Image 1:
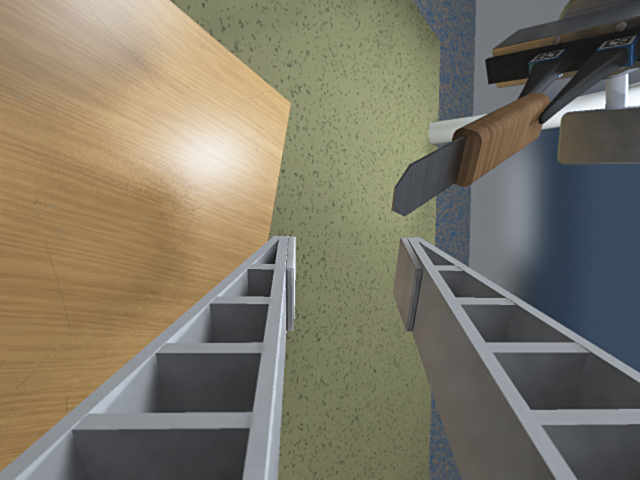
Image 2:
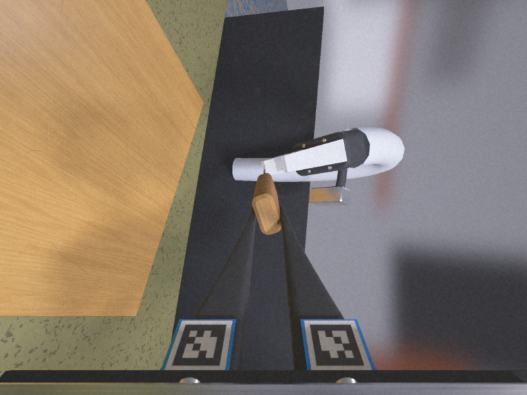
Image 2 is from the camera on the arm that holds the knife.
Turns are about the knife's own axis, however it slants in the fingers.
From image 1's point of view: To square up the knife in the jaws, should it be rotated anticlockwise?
Yes
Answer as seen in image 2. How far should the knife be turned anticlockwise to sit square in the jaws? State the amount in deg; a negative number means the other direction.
-18
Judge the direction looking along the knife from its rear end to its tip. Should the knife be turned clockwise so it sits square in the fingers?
Yes
